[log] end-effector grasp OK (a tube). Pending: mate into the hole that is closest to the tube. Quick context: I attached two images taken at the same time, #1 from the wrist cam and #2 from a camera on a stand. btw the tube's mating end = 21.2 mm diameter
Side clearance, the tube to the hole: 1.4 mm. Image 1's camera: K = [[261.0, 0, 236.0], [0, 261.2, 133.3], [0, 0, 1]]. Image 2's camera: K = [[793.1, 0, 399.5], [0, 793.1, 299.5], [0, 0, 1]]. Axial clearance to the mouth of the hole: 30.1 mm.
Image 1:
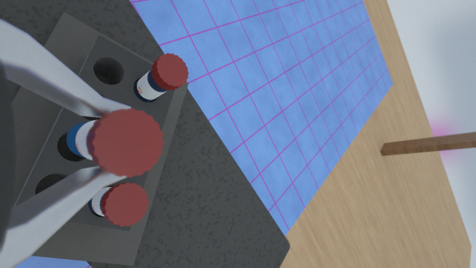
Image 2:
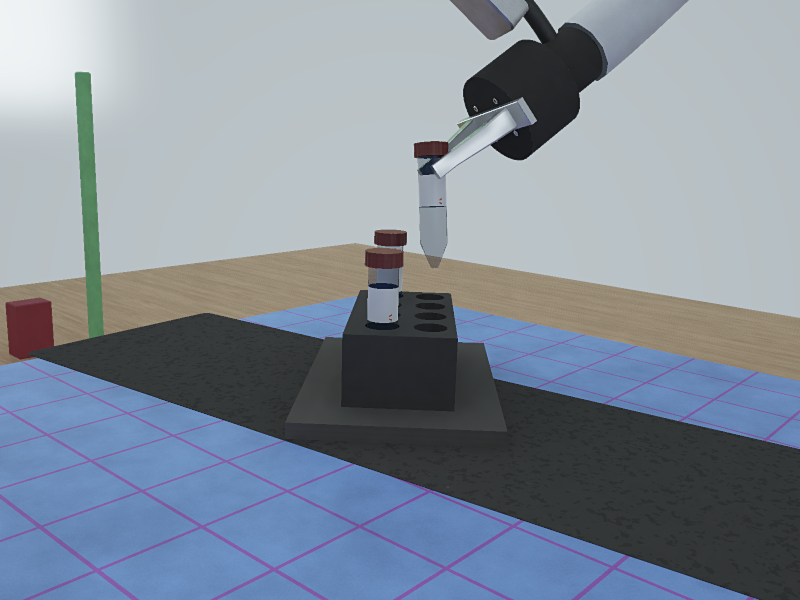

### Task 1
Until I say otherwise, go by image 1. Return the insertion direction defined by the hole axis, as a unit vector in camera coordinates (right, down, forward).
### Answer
[-0.64, 0.16, 0.75]

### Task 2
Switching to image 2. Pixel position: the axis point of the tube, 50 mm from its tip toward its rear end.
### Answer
(432, 202)

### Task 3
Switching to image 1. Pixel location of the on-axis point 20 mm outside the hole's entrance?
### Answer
(81, 141)

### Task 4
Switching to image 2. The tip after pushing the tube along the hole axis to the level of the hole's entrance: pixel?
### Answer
(433, 306)

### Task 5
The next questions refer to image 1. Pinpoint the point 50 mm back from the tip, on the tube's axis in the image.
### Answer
(100, 140)

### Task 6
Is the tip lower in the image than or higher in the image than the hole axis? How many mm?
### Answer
Higher, 0.3 mm

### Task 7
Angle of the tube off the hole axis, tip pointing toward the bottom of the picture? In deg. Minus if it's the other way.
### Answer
-9

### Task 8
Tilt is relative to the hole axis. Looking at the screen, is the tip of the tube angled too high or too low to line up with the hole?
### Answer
Too high

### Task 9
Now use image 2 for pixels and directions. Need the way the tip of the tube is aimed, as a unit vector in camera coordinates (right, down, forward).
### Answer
[0.03, 1.00, 0.07]

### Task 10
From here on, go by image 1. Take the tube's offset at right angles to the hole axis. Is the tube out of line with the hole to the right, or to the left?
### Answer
left

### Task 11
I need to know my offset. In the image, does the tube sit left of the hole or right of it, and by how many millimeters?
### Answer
Left of it, 2.2 mm

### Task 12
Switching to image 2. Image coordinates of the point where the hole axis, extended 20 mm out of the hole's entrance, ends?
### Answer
(431, 280)

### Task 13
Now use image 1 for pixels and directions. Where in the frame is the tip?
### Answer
(80, 139)

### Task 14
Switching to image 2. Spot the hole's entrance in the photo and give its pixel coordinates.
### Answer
(430, 306)

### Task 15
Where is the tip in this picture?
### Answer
(434, 268)

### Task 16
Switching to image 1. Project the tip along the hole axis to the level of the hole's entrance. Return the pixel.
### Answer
(73, 144)

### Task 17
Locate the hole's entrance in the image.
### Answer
(76, 145)

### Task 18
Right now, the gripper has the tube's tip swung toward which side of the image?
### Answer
Left

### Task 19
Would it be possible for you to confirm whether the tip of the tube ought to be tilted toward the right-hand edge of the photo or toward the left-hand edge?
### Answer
It ought to be tilted toward the right-hand edge.
